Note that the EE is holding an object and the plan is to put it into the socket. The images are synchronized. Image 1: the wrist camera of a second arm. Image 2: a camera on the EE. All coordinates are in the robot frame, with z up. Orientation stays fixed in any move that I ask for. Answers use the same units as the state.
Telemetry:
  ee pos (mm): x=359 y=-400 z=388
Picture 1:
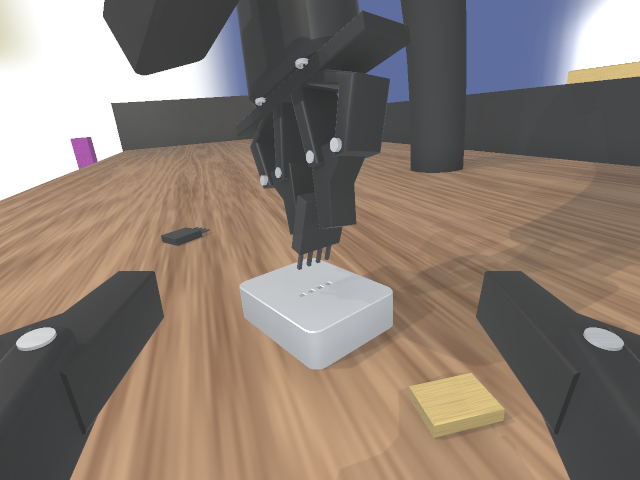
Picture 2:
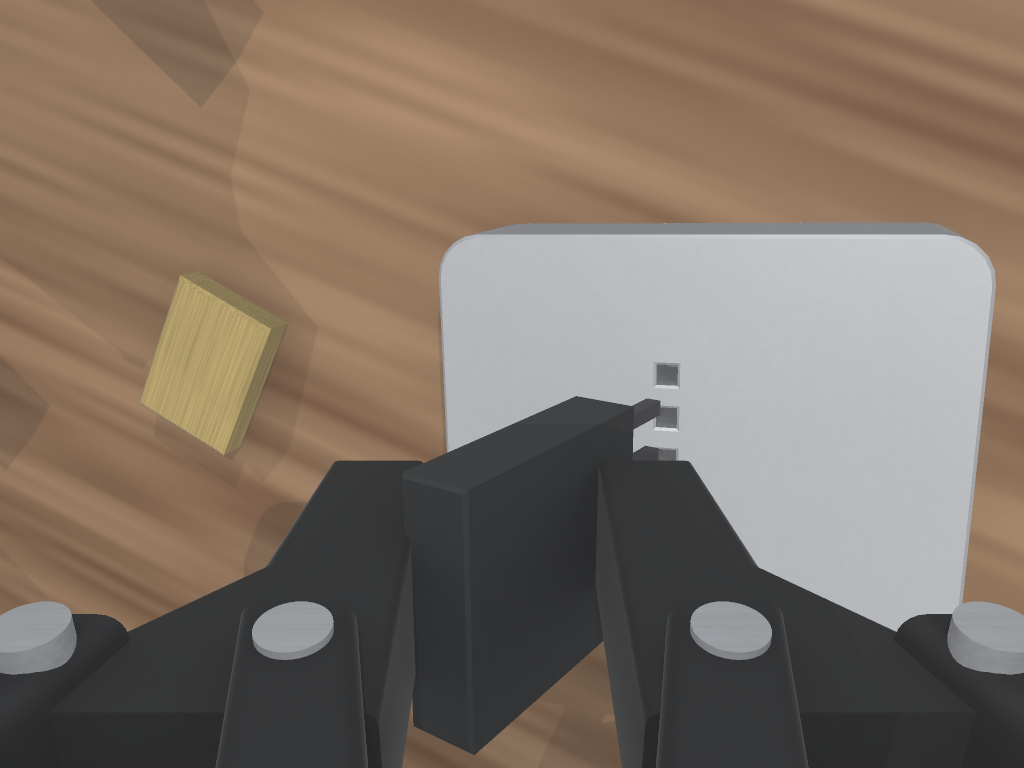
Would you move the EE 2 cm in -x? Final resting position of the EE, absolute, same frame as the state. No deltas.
x=339 y=-400 z=388
